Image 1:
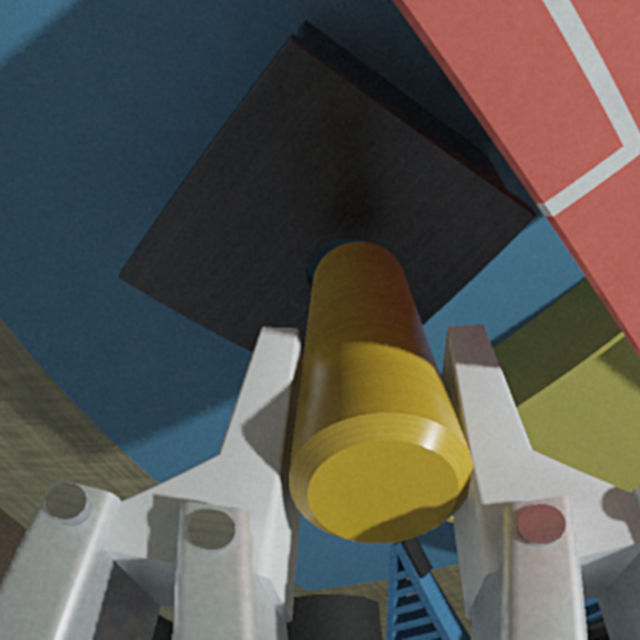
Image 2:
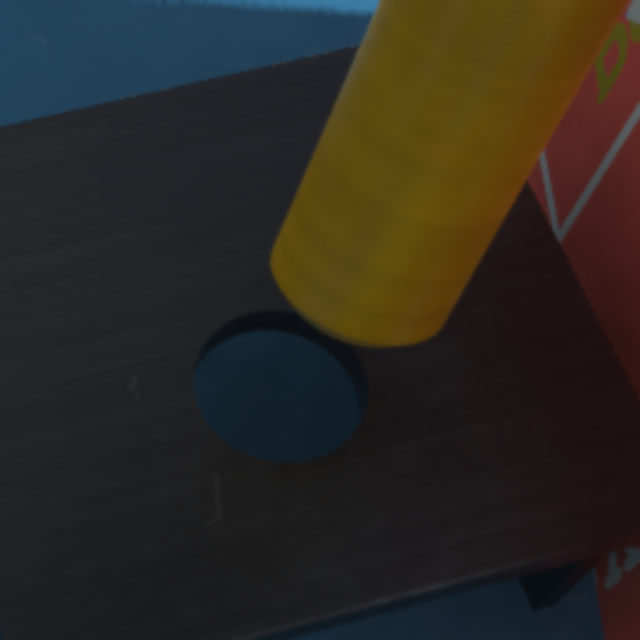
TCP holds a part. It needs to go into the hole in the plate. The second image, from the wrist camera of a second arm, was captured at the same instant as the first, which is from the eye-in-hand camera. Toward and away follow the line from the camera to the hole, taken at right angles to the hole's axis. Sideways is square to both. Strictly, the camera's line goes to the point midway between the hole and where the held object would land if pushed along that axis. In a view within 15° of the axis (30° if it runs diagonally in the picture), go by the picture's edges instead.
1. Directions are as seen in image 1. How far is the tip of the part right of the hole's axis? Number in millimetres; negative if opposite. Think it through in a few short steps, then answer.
Leading end at (358, 281), hole at (346, 271)
Gap along the axis ≈ 11.2 mm
Pushed straight in, it lands at (355, 251)
Its miss has a component of 10.9 px right
Scale that way ≈ 4.31 px/mm
Offset = 10.9 / 4.31 = 2.5 mm
=> 2.5
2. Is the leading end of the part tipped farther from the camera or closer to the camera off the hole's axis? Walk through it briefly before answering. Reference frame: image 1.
If it were straight, the part would be seen about 40° from end-on
It's seen about 20° from end-on
Its back end leans 40 - 20 = 20° closer to the camera, so its leading end points farther from the camera
=> farther
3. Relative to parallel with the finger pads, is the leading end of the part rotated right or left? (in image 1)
left
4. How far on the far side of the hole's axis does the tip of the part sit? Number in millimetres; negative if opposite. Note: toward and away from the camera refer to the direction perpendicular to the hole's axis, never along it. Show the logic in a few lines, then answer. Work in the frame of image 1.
Image 1: leading end at (358, 281), hole at (346, 271)
Image 2: leading end at (351, 298), hole at (280, 384)
Let g be the gap along the axis, d the offset away from image 1's camera, and s the offset to the right in image 1
s ≈ 2.5 mm
In image 1 it looks 2.3 mm out along the axis: 0.63 g + 0.78 d - 0.01 s = 2.3
In image 2 it looks 10.7 mm out along the axis: 0.55 g - 0.82 d - 0.15 s = 10.7
Solving: g = 11.2 mm, d = -6.0 mm
=> -6.0
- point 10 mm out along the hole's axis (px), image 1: (348, 299)
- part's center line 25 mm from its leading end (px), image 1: (364, 329)
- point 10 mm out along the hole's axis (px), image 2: (300, 334)
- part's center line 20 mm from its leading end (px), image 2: (436, 129)
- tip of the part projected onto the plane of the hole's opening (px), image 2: (326, 356)
